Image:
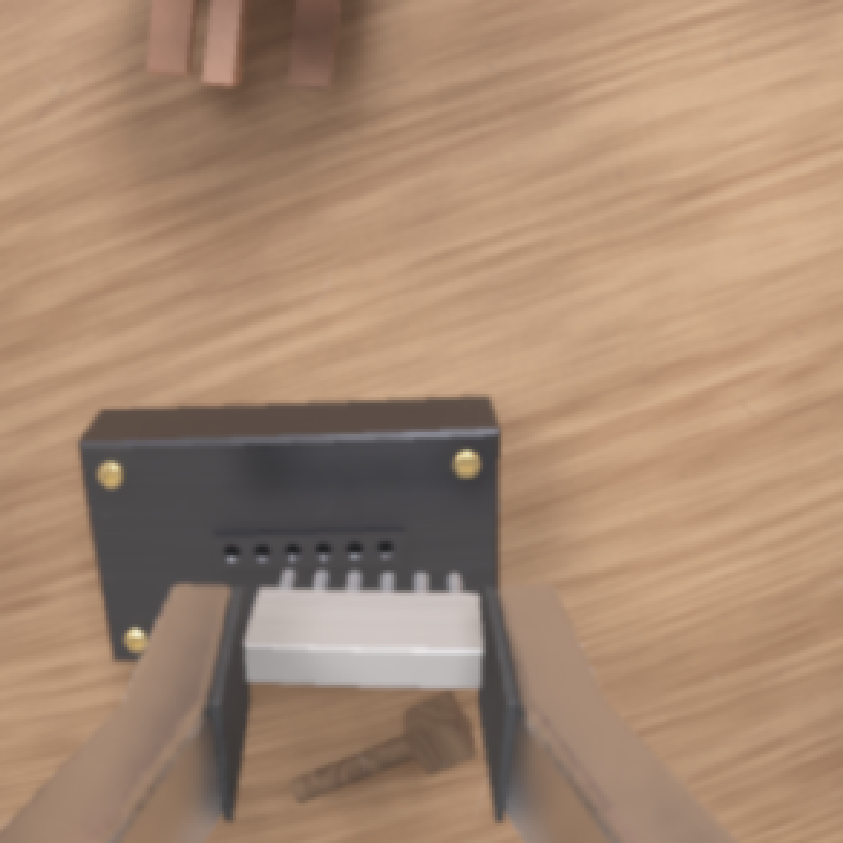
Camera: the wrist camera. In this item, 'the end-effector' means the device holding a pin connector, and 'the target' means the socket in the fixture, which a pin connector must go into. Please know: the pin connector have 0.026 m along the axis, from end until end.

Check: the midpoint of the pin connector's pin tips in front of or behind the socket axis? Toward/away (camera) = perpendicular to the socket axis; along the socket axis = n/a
In front
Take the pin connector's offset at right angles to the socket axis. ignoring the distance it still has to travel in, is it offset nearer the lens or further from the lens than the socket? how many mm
nearer the lens, 2.4 mm
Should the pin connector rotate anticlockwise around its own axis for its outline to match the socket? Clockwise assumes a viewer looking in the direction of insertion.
Yes
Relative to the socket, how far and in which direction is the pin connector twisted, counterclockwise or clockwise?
It's twisted 3° clockwise.
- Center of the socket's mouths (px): [308, 551]
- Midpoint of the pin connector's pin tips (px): [371, 577]
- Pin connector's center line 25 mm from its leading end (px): [363, 665]
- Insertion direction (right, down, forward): [0.01, -0.29, 0.96]
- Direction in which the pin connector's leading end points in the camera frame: [0.05, -0.27, 0.96]
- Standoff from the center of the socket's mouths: 11.4 mm
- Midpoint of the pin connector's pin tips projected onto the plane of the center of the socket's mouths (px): [372, 543]
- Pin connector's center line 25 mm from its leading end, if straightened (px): [369, 668]
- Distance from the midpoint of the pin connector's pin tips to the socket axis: 10.6 mm
